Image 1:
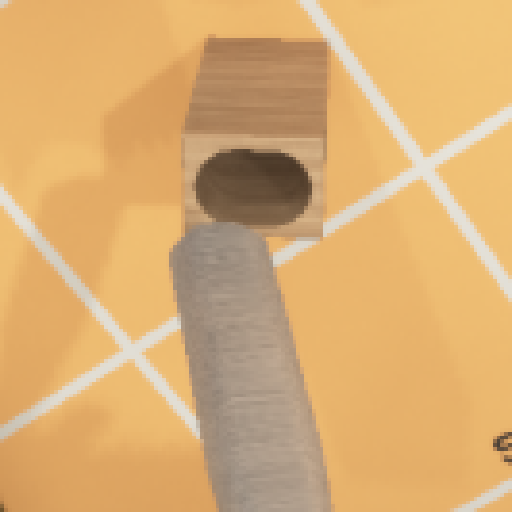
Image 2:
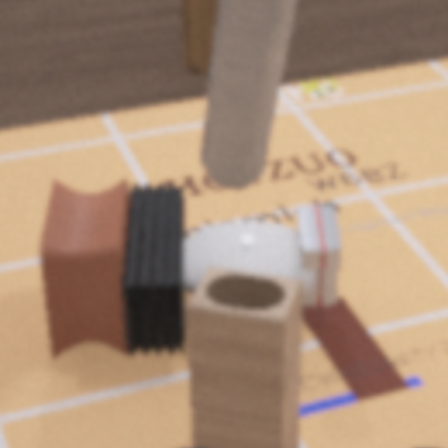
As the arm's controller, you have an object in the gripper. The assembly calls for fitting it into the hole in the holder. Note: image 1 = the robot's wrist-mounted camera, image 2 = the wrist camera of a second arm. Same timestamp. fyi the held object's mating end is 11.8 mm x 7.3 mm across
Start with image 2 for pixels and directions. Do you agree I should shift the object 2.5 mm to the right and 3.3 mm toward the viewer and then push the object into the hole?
Not yet. Tilt the object's rear end 7 deg to the left and 13 deg away from the viewer, pivoting on its leading end. Then make that move, and guide it straight in.
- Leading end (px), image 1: [215, 237]
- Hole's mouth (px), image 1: [253, 188]
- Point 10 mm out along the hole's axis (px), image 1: [249, 218]
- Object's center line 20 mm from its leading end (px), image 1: [238, 338]
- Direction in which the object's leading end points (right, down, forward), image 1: [-0.18, -0.63, 0.75]
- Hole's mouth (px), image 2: [245, 292]
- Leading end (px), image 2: [229, 180]
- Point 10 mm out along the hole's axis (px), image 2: [244, 247]
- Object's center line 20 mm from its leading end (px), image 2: [243, 92]
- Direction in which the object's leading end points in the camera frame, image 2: [-0.16, 0.69, 0.71]
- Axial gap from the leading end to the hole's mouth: 22.2 mm
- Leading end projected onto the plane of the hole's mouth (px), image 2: [231, 282]
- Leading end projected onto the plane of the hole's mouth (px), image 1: [227, 170]
